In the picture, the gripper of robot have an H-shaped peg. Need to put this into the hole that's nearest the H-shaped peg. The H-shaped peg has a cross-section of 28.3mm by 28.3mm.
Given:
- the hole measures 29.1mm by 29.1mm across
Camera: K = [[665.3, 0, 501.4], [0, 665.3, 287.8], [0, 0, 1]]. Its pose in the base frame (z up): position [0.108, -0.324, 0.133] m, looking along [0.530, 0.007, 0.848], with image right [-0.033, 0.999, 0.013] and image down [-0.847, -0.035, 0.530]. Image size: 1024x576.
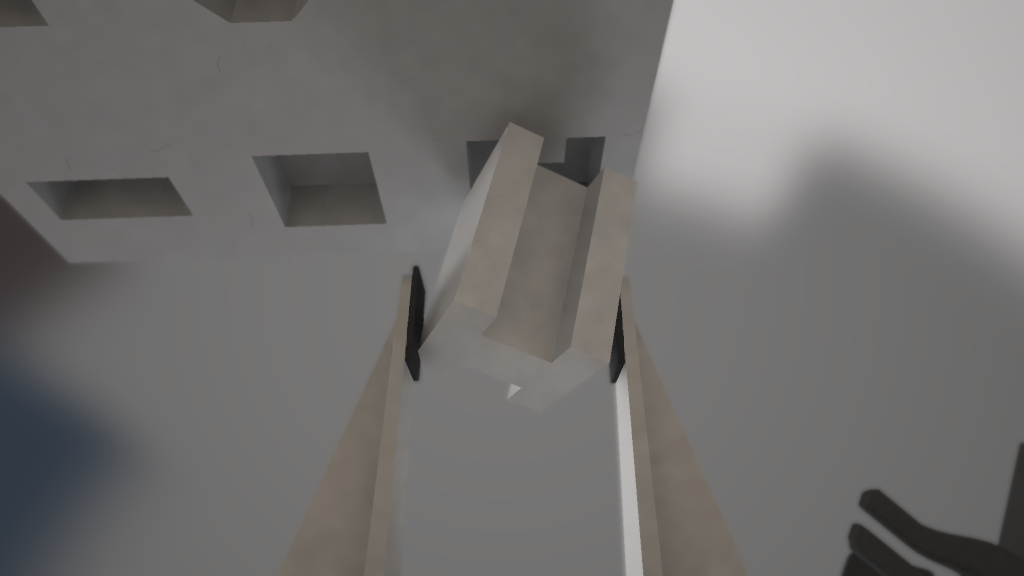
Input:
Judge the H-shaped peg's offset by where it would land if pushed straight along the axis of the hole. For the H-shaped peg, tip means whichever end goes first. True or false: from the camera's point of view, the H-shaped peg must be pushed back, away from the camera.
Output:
True
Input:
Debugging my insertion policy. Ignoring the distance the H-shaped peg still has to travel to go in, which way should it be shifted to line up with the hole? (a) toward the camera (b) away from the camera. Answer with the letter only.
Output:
b
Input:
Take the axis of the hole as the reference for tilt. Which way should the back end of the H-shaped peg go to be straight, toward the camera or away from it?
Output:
Away from the camera, by 3°.
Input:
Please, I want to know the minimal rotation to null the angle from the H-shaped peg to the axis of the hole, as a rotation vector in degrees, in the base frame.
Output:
[0, 2, -15]
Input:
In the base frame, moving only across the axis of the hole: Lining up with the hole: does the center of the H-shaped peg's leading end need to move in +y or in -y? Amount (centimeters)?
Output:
-y, 0.18 cm
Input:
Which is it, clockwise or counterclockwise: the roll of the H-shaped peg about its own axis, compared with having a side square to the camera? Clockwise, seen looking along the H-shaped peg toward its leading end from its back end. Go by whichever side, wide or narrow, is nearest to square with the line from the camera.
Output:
clockwise
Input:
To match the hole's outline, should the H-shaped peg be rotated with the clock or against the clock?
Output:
against
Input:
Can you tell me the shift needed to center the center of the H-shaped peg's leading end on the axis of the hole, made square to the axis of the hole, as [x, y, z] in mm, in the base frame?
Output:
[0.0, -1.8, 5.6]
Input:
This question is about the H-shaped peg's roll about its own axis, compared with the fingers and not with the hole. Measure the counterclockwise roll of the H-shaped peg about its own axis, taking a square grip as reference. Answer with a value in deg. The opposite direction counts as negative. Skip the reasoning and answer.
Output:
-23
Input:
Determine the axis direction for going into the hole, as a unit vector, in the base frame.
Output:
[1.00, 0.00, 0.00]
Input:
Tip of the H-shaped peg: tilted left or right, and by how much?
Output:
Right by 14°
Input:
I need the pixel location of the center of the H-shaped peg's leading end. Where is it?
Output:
(544, 192)
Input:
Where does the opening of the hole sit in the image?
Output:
(534, 185)
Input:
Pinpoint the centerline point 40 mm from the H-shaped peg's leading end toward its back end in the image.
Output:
(504, 354)
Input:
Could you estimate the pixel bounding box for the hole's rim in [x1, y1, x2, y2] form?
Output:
[467, 137, 604, 225]
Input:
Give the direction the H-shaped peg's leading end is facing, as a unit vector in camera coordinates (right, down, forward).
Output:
[0.22, -0.81, 0.54]
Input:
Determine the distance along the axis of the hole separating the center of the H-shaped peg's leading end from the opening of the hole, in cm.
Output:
0.71 cm
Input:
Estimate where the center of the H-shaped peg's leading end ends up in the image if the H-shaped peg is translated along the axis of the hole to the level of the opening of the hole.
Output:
(542, 167)
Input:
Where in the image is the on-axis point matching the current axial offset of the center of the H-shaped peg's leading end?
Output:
(535, 209)
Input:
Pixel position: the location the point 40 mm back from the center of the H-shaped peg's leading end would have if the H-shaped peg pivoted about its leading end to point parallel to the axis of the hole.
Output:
(559, 361)
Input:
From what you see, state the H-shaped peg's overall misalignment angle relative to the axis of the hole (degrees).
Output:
15°
